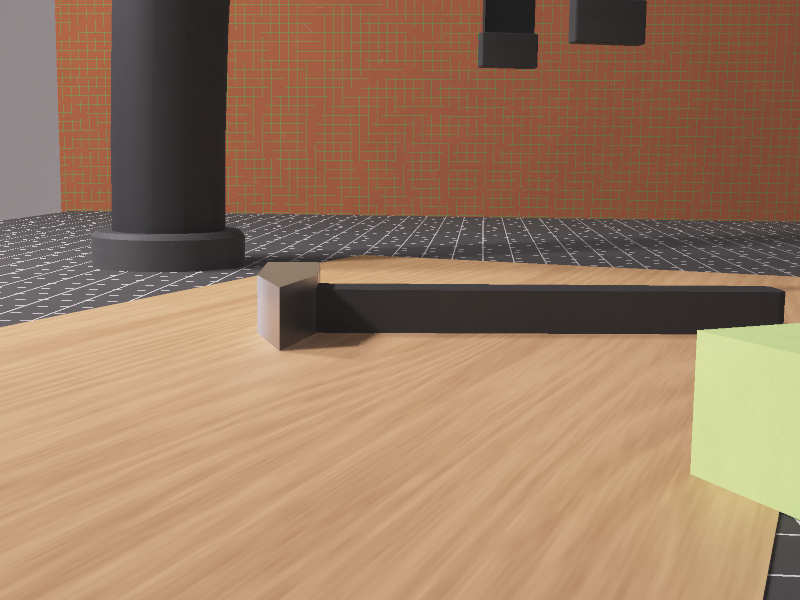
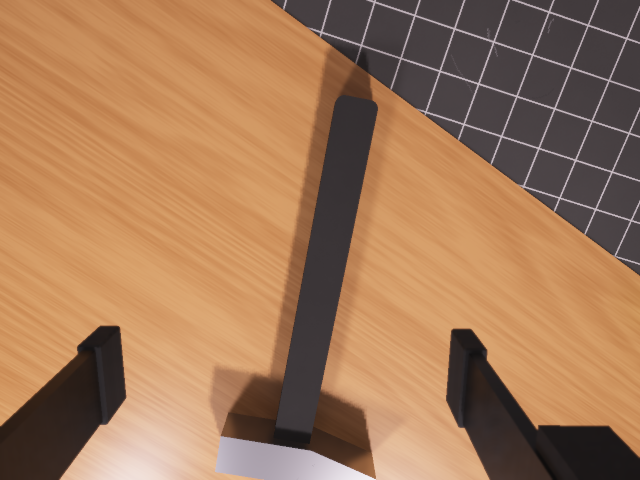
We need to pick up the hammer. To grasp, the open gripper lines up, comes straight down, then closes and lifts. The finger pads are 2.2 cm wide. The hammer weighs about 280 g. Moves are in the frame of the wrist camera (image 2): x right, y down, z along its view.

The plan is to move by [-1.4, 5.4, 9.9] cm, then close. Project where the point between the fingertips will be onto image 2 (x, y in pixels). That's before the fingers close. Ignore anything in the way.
[272, 419]

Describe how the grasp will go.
A finger catches its edge, and pushes it aside.
